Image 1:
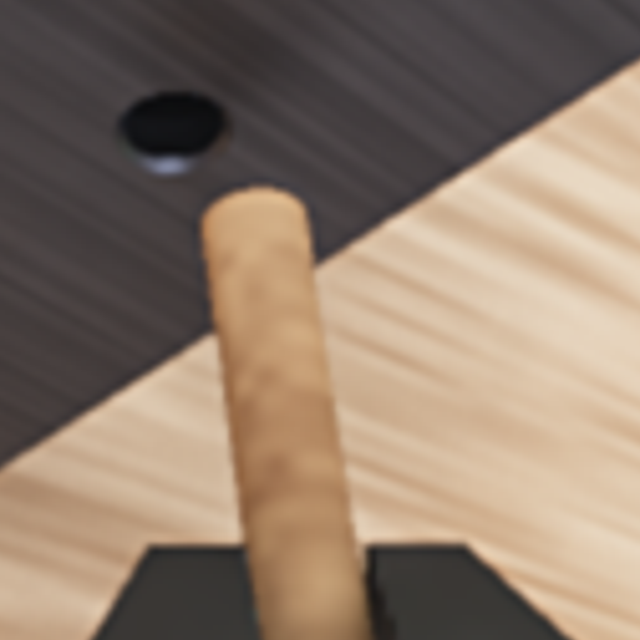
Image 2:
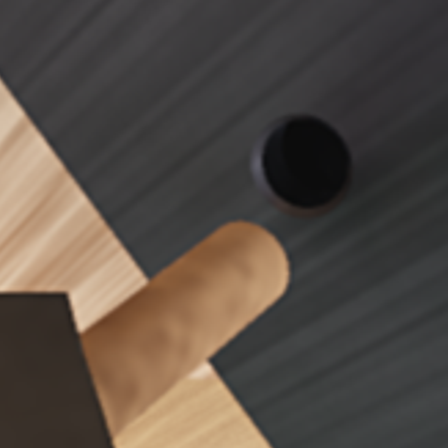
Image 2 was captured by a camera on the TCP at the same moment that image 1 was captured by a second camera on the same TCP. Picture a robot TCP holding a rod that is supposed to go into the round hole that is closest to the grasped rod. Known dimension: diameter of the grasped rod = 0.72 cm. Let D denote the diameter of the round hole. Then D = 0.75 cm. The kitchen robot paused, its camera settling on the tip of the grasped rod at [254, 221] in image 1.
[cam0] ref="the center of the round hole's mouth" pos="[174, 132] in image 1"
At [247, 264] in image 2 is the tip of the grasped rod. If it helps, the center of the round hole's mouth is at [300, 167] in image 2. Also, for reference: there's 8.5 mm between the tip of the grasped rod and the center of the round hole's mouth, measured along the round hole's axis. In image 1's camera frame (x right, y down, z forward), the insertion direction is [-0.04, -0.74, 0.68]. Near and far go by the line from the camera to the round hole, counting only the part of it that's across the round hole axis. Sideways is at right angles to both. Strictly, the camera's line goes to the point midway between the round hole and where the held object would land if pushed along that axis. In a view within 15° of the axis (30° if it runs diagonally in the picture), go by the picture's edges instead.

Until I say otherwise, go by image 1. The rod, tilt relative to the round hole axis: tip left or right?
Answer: left

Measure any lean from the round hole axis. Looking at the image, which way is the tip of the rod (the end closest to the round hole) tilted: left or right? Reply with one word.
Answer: left

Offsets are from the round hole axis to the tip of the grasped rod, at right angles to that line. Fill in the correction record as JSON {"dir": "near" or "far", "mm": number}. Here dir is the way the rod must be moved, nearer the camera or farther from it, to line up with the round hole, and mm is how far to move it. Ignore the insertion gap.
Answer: {"dir": "near", "mm": 0.7}

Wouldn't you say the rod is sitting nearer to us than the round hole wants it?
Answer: No

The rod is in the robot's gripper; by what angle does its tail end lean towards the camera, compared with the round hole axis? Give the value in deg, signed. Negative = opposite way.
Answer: -5

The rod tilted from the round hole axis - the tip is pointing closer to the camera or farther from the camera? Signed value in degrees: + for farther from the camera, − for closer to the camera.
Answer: -5

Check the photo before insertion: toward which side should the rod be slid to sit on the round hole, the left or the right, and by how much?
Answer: The left, 5.1 mm

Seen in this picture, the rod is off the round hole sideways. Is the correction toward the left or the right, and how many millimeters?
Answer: Toward the left, 5.1 mm

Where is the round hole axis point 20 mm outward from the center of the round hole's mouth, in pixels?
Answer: [189, 352]

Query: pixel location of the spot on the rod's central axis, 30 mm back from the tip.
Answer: [309, 612]

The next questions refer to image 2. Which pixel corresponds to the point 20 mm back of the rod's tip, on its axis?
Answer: [102, 380]

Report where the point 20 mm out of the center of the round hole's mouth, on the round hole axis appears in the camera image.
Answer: [188, 261]

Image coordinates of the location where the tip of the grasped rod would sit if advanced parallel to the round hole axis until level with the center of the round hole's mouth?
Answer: [290, 225]

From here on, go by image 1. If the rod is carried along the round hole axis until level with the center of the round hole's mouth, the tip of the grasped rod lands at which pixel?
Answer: [244, 132]

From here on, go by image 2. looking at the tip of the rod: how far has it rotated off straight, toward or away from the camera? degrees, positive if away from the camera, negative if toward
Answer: -5°

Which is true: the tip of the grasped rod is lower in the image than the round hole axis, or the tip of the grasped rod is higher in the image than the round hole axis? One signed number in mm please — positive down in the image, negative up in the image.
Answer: 3.1
